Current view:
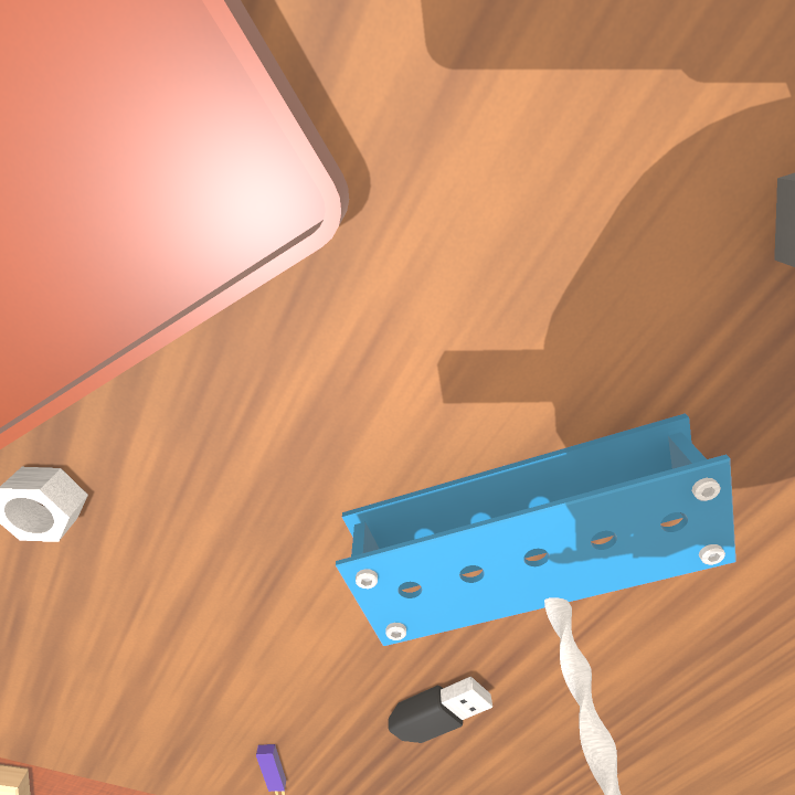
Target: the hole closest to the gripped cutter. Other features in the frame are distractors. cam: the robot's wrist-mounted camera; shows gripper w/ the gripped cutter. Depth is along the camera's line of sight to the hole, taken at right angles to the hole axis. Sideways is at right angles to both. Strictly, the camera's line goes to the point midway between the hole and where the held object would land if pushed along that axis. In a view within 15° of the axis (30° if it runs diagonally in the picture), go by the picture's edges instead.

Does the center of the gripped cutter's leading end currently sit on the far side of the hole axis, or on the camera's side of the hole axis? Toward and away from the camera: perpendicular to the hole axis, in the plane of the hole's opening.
far side

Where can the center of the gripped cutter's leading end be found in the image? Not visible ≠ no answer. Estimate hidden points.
[556, 601]

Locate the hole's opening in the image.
[536, 557]

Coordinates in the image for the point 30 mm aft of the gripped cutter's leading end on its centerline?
[604, 767]

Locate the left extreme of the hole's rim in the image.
[524, 560]

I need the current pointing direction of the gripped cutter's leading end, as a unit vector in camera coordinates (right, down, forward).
[0.03, -0.48, 0.88]

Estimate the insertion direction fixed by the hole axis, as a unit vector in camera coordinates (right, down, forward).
[0.00, -0.48, 0.88]

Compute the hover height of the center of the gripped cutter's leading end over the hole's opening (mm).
11.3 mm

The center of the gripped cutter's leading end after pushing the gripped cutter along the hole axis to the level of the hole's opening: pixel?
[542, 559]

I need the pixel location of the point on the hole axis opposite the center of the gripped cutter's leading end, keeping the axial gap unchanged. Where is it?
[550, 599]
